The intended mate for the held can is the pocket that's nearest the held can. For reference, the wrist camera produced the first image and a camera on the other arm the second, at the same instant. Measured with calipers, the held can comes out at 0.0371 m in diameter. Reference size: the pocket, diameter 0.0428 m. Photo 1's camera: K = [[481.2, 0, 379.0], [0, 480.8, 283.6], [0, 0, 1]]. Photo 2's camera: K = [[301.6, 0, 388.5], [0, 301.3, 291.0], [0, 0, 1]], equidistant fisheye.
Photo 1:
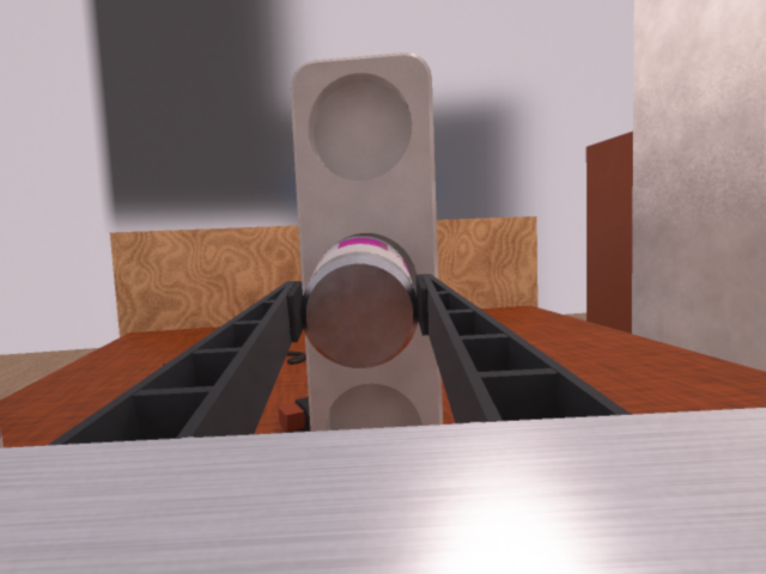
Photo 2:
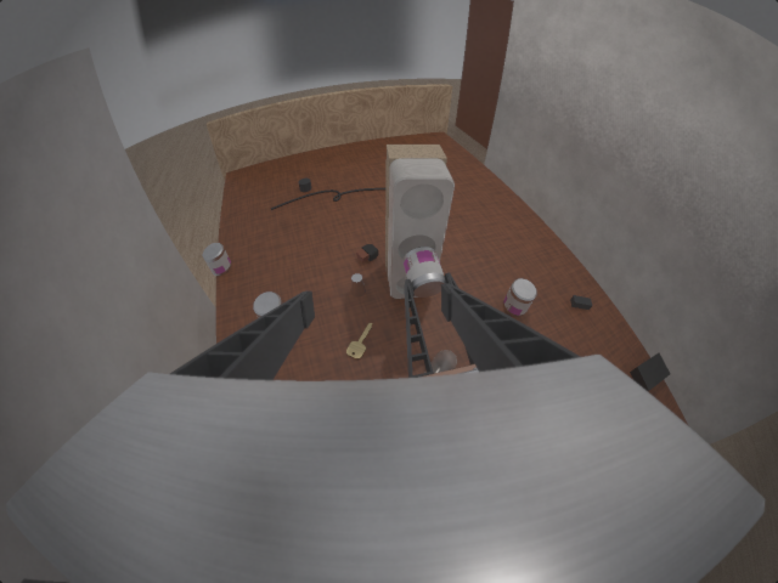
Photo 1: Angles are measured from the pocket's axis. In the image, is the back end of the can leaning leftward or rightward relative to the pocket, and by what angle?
Rightward, 6.8°
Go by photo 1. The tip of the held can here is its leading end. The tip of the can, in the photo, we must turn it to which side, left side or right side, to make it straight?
right
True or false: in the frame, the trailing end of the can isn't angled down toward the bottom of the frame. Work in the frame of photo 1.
False
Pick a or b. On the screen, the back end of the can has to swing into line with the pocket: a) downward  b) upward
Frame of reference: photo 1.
b
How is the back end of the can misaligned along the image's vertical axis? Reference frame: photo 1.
Tilted down
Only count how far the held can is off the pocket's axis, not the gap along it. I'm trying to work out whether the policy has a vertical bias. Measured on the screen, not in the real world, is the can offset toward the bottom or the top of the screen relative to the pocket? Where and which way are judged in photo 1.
Top
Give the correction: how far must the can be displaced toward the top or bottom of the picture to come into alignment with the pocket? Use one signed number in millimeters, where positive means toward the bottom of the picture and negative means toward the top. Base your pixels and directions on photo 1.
+2.2 mm
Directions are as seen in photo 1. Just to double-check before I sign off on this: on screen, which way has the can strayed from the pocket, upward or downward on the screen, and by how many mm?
Upward, 2.2 mm
